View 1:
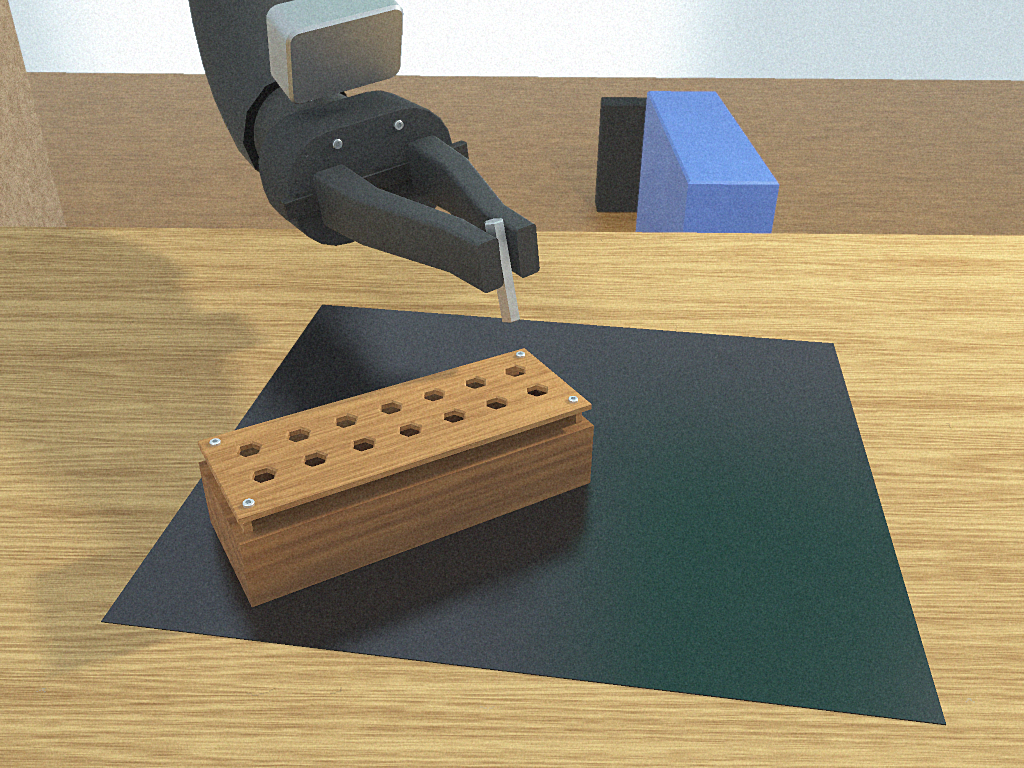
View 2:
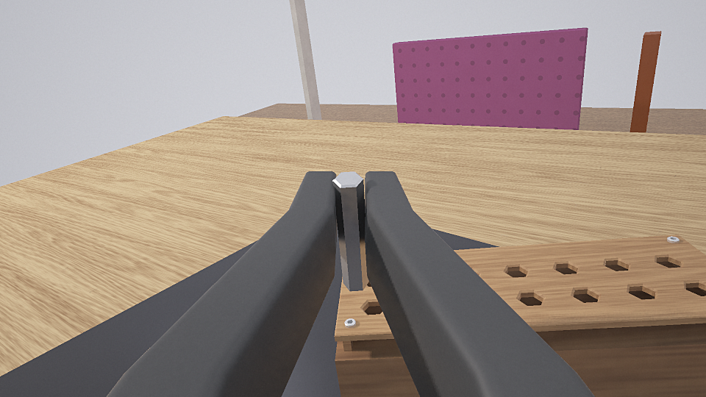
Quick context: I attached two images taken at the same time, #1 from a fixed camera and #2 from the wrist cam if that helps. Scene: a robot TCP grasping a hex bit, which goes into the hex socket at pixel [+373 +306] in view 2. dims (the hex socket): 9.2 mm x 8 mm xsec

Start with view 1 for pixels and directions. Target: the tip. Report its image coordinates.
(511, 320)

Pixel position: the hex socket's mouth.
(514, 370)

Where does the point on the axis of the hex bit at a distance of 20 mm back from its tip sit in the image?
(503, 275)

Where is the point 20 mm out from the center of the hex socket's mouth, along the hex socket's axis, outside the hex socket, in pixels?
(515, 329)

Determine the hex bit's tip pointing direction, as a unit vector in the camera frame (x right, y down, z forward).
[0.17, 0.91, 0.38]

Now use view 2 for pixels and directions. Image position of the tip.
(356, 283)

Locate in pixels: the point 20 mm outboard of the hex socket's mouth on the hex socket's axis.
(368, 262)

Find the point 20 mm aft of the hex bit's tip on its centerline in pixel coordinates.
(352, 240)

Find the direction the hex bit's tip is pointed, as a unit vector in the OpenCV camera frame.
[0.06, 0.80, 0.59]

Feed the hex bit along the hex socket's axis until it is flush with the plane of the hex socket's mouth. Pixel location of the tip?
(361, 326)

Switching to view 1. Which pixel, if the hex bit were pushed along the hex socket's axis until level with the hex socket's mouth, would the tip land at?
(510, 357)

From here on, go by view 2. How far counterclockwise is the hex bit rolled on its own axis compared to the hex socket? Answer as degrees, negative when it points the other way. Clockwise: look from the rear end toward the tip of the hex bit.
+3.4

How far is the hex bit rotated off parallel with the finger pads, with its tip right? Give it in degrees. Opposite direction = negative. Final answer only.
+3.5

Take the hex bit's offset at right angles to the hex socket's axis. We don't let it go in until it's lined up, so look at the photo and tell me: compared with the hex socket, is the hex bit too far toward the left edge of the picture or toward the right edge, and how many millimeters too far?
Toward the left edge, 5.4 mm

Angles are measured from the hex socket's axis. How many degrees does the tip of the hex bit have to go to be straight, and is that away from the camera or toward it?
13.5°, toward the camera

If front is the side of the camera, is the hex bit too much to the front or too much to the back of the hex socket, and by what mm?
Too much to the front, 10.3 mm.

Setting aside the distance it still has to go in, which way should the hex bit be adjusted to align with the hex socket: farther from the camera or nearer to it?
Farther

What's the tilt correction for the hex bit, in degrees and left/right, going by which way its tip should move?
2.5° right

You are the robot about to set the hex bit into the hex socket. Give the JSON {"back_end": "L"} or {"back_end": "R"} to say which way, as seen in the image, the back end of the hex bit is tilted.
{"back_end": "R"}
